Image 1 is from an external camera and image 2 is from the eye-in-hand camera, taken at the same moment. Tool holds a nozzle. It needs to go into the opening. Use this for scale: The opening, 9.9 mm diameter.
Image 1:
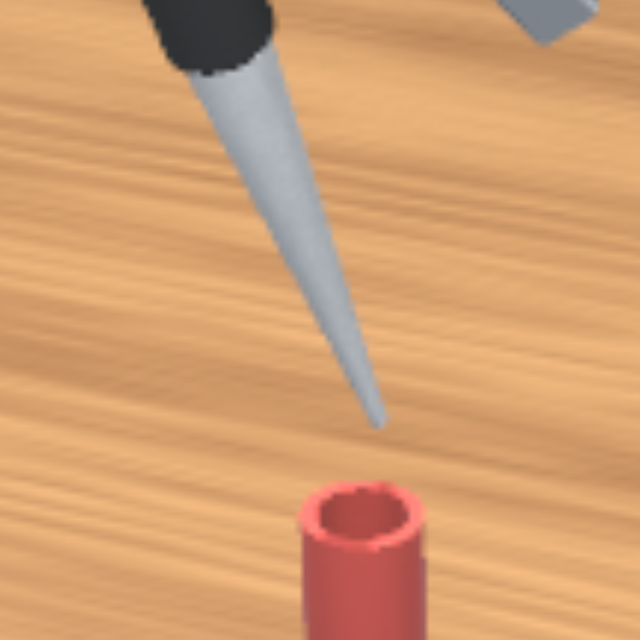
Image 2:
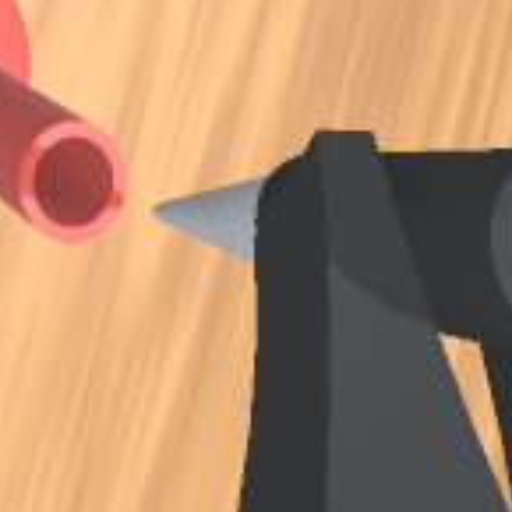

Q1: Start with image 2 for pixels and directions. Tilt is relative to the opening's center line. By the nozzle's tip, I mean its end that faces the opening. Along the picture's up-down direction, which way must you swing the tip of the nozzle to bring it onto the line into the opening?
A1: Upward
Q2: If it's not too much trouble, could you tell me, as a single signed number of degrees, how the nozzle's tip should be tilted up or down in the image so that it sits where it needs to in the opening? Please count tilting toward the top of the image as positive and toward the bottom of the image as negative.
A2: +15°
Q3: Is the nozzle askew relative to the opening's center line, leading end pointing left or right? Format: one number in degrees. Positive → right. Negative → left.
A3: 12
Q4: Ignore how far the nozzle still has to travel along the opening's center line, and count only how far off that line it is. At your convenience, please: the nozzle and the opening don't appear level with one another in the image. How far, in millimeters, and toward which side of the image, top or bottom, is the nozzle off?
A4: Toward the bottom, 1.7 mm
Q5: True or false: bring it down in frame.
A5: False
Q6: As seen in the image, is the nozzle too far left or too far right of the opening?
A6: Too far right
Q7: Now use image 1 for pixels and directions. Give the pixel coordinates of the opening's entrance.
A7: (362,513)
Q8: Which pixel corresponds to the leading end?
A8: (379,421)
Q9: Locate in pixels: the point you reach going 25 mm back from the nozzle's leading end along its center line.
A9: (309,250)
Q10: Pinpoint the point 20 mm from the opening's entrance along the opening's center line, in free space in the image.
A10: (359,352)
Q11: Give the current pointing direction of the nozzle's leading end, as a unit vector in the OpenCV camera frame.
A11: [0.26, 0.64, 0.72]
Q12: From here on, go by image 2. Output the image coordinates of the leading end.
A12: (160,212)
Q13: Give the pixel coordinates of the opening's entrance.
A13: (73,182)
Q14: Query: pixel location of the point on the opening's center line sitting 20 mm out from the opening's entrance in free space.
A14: (154,239)
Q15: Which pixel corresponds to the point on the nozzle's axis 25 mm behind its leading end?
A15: (224,218)
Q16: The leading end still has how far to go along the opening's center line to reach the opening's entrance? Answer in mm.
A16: 7.1 mm
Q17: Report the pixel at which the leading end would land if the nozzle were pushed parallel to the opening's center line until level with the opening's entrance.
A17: (132,193)
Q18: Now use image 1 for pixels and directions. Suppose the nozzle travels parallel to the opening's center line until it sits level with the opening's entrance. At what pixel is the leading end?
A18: (380,477)
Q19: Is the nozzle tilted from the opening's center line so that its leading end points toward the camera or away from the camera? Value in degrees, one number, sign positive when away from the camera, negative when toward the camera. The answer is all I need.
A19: 11
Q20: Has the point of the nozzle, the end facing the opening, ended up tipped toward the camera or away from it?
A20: Away from it
